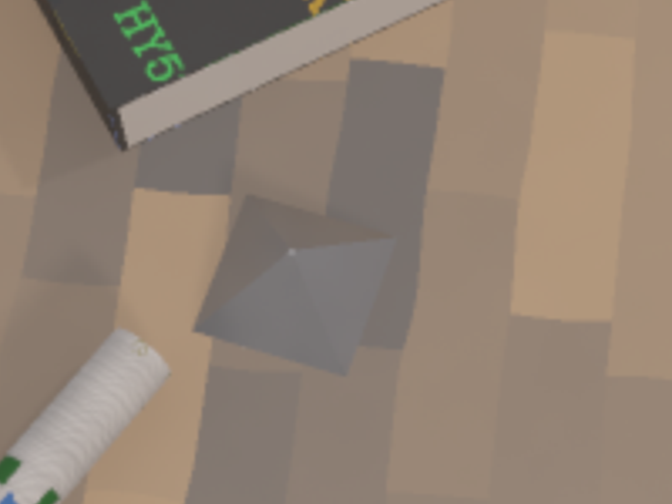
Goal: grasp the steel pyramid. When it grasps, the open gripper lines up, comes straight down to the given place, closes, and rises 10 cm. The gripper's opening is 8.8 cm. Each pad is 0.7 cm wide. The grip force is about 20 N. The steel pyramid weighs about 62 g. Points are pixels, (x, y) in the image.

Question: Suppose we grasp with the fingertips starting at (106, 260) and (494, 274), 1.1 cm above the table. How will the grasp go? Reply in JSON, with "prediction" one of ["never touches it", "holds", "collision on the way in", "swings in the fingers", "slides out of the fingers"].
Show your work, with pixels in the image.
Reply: Way in: clear.
The fingers overlap it by 0.6 cm from their tips.
They meet a corner or a slope.
That's too steep for friction to hold.
Answer: {"prediction": "slides out of the fingers"}
